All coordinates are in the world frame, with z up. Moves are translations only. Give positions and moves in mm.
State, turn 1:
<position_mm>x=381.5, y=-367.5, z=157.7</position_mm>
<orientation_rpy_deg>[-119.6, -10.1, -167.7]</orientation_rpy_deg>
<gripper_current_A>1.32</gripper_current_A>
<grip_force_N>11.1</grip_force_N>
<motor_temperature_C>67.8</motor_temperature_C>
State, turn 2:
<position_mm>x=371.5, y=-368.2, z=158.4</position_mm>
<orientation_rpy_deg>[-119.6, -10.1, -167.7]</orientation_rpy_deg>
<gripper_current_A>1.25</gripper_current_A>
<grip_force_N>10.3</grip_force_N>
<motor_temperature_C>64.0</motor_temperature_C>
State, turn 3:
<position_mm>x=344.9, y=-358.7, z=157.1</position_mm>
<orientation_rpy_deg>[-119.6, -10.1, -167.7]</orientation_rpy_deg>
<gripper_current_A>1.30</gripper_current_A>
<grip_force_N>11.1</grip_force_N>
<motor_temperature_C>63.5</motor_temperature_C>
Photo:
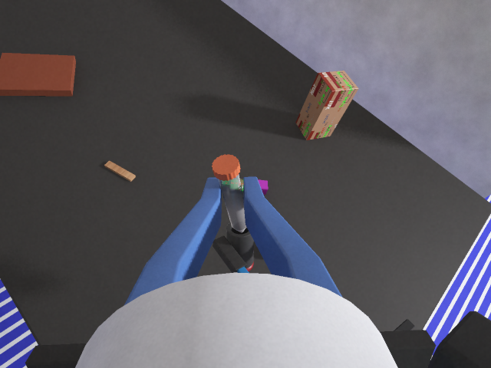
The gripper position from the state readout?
x=344.9, y=-358.7, z=157.1
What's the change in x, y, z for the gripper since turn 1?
x=-36.6, y=8.8, z=-0.6
